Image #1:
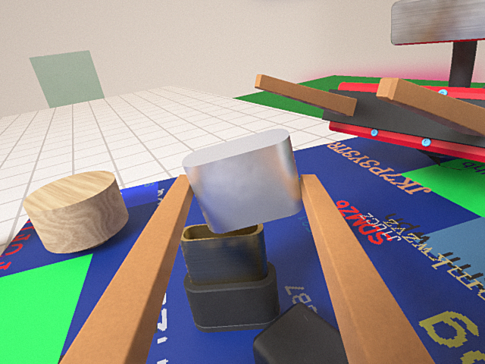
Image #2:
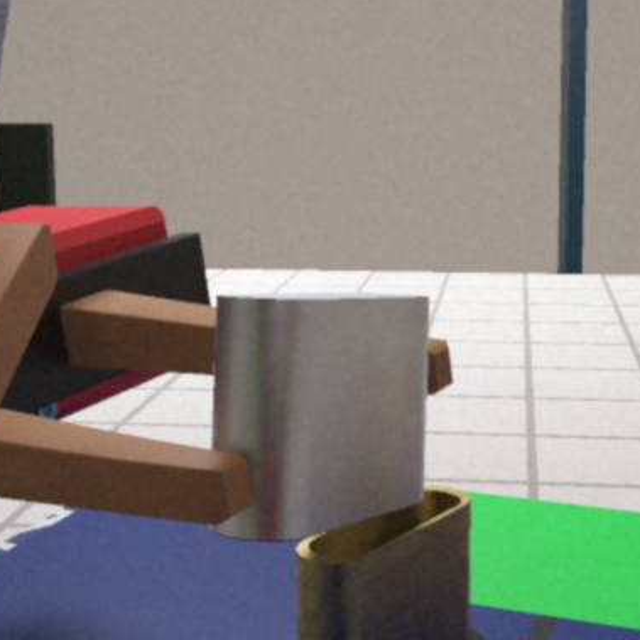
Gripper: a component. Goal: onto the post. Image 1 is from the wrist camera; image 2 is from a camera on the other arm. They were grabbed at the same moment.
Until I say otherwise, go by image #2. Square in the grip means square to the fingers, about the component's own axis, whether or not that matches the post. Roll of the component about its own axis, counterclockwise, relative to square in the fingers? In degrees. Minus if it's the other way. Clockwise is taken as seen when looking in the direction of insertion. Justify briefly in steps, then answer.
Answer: Across its leading end, its midline runs from [281, 505] to [367, 520]
Square in the fingers, that would run from [283, 504] to [365, 521]
So it's rolled about 4° counterclockwise
So: 4
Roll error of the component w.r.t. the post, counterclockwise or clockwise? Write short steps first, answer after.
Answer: Across its leading end, its midline runs from [281, 505] to [367, 520]
Matched to the post, that would run from [283, 504] to [365, 521]
So it's rolled about 4° counterclockwise
So: counterclockwise
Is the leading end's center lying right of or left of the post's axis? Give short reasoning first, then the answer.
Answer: Leading end at [323, 512], post at [388, 521]
Gap along the axis ≈ 6.2 mm
Pushed straight on, it lands at [323, 555]
Its miss has a component of 65.1 px left
Scale that way ≈ 6.88 px/mm
Offset = 65.1 / 6.88 = 9.5 mm
So: left
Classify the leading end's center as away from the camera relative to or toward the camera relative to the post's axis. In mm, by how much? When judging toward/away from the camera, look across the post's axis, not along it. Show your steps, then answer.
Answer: Image #2: leading end at [323, 512], post at [388, 521]
Image #1: leading end at [255, 213], post at [220, 229]
Let g be the gap along the axis, d the offset away from image #2's camera, and s the offset to the right in image #2
s ≈ -9.5 mm
In image #2 it looks 1.3 mm out along the axis: 0.93 g + 0.36 d + 0.01 s = 1.3
In image #1 it looks 15.2 mm across the axis (right is positive): -0.9 d - 0.44 s = 15.2
Solving: g = 6.2 mm, d = -12.2 mm
So: toward, 12.2 mm
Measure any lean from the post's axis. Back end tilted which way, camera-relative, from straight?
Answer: Away from the camera.
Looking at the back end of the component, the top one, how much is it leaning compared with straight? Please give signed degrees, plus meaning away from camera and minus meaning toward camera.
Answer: +8°
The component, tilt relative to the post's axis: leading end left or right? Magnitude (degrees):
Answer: left, 2°
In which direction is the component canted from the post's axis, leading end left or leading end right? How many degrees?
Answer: left, 2°
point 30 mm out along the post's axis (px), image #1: [207, 164]
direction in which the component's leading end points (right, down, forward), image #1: [0.26, 0.84, 0.47]
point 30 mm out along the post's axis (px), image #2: [388, 326]
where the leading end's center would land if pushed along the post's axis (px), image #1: [257, 226]
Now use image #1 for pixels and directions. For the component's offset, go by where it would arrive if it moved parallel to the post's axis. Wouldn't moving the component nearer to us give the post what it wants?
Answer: No
